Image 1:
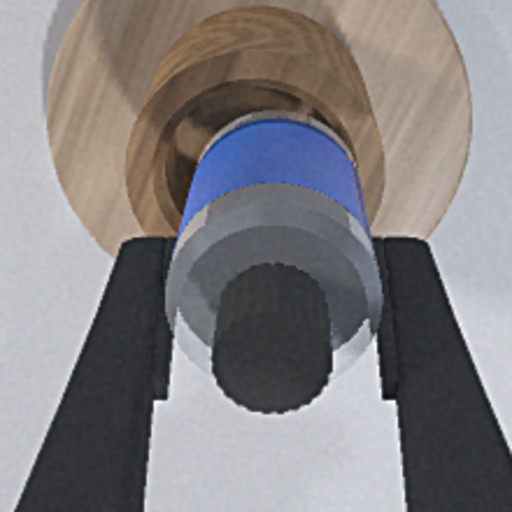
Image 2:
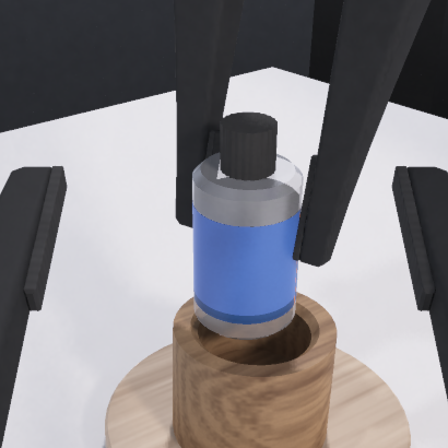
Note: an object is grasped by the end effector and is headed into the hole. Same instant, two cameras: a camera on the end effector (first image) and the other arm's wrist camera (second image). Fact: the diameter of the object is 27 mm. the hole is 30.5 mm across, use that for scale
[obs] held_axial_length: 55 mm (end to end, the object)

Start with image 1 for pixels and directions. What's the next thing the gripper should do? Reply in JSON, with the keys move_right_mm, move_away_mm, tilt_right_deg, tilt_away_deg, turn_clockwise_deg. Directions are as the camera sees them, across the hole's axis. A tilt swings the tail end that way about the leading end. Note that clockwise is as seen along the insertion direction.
{"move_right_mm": -3.6, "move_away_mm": -0.4, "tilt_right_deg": 0, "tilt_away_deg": 3, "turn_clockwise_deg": 0}
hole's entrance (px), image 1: (254, 177)
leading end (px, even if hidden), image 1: (276, 185)
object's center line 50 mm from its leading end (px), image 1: (272, 341)
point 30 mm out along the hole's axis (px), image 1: (249, 264)
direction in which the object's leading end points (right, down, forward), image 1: [0.01, -0.45, 0.89]
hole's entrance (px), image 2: (254, 325)
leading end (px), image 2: (244, 313)
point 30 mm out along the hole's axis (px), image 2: (260, 225)
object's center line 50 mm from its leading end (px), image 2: (248, 141)
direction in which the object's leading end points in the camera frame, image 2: [-0.01, 0.88, 0.48]
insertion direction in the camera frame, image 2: [-0.03, 0.90, 0.43]
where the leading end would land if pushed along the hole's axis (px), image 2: (244, 320)
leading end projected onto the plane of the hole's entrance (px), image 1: (276, 179)
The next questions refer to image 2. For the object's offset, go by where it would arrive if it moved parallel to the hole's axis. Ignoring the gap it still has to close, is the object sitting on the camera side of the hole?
No
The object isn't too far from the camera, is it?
Yes, it is.
